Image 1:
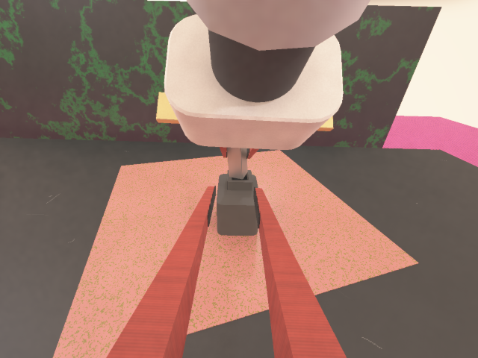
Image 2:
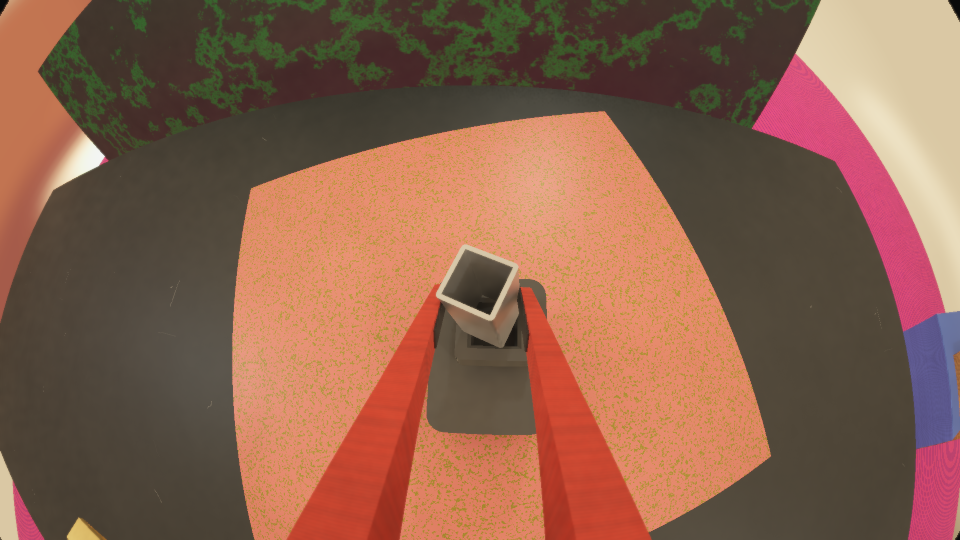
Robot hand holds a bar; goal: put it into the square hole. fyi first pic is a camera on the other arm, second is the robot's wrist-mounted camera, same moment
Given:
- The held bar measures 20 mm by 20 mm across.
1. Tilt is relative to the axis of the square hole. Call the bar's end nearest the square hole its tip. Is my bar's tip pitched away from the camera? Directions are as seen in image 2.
Yes.
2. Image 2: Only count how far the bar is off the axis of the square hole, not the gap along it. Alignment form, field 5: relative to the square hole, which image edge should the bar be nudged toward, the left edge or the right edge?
Right edge
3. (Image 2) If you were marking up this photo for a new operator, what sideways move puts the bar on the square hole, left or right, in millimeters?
Right, 1.6 mm
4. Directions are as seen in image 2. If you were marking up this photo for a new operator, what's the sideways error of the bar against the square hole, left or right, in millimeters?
Left, 1.6 mm
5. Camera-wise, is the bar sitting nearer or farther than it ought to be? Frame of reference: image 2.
farther
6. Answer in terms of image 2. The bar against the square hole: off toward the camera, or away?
away
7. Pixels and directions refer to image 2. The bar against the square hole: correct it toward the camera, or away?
toward the camera
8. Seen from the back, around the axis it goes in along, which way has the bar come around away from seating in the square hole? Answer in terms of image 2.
Clockwise
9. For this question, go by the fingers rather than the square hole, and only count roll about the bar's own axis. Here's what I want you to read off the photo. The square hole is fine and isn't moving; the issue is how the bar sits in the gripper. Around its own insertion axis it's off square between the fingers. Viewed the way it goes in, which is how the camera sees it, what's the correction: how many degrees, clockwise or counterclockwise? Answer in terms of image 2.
23.8 degrees counterclockwise
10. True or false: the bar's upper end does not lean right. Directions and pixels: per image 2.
true
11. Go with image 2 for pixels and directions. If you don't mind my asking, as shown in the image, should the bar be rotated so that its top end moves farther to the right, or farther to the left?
Its top end should move 5.7° farther to the right.
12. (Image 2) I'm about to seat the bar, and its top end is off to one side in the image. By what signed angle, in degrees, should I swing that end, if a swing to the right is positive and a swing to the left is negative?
5.7°
